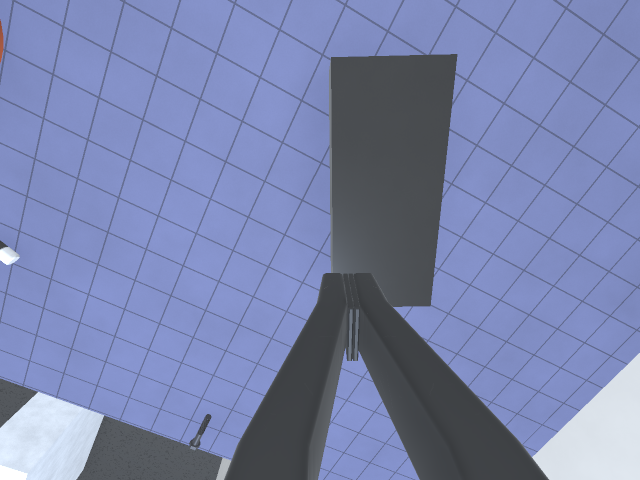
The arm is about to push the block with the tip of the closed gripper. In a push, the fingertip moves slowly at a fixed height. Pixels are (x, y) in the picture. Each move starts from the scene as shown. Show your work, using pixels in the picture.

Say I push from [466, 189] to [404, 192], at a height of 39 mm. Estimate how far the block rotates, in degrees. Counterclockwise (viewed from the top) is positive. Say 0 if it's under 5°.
Center of mass: [379, 189]
The line of the push goes through the center of mass.
That leaves almost no lever to turn it.
Answer: 0

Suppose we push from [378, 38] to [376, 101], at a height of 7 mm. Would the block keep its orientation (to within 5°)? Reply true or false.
Center of mass: [379, 189]
Looking along the push, its line passes 1 mm right of the center of mass.
That leaves almost no lever to turn it.
Answer: true

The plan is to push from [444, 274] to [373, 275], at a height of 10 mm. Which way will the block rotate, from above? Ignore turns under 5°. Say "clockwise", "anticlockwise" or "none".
Center of mass: [379, 189]
Looking along the push, its line passes 71 mm left of the center of mass.
Pushing on the left turns it clockwise.
Answer: clockwise

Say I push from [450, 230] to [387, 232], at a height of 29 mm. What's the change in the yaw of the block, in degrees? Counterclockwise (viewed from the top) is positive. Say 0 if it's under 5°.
Center of mass: [379, 189]
Looking along the push, its line passes 29 mm left of the center of mass.
Pushing on the left turns it clockwise.
Answer: -24

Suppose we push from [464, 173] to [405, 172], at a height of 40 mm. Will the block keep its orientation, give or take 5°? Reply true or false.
Center of mass: [379, 189]
Looking along the push, its line passes 13 mm right of the center of mass.
Pushing on the right turns it counterclockwise.
Answer: false
